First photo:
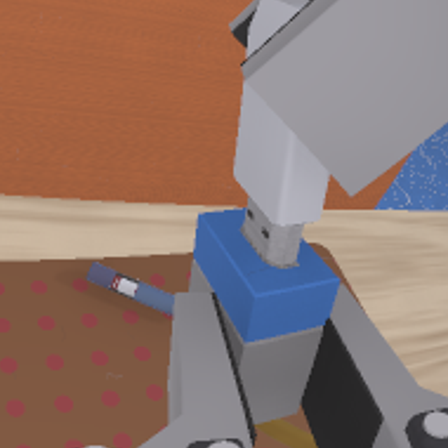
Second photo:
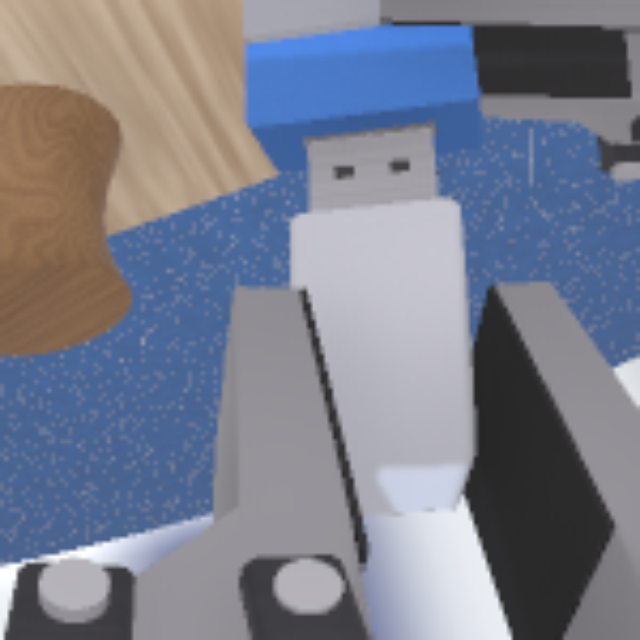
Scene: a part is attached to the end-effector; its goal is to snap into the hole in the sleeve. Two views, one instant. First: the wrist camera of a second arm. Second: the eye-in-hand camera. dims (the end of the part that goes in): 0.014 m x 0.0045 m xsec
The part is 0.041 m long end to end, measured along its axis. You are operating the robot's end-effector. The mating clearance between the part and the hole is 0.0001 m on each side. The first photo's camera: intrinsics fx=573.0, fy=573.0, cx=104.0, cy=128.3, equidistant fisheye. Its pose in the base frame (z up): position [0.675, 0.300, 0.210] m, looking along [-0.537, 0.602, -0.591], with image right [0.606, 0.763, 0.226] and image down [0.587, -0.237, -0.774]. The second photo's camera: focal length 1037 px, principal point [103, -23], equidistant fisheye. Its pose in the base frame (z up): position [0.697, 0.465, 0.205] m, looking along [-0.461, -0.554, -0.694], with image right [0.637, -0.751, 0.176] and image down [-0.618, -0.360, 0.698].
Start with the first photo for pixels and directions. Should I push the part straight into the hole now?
Yes. It's lined up and straight, so slide it straight in.
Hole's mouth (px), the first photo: [265, 243]
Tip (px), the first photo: [265, 243]
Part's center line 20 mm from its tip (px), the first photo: [283, 136]
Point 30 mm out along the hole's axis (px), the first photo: [292, 77]
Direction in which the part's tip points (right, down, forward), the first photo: [-0.02, 0.92, 0.39]
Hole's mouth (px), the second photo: [371, 139]
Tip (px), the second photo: [371, 140]
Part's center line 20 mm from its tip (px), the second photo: [381, 314]
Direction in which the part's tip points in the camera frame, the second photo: [0.04, -0.86, 0.51]
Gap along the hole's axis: 0.1 mm
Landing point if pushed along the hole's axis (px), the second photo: [371, 138]
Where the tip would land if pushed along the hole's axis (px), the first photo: [265, 243]
